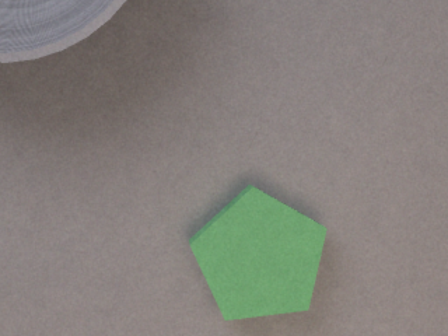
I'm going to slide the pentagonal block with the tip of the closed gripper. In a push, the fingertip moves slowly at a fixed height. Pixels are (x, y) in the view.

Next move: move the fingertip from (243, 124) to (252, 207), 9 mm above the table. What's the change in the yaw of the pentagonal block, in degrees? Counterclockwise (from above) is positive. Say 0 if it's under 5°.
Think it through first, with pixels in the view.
In the view, it goes mostly down.
The center of mass is at (258, 255).
The push's line passes through the center of mass.
Pushing down, through the center of mass, slides it with almost no turn.
Answer: 0
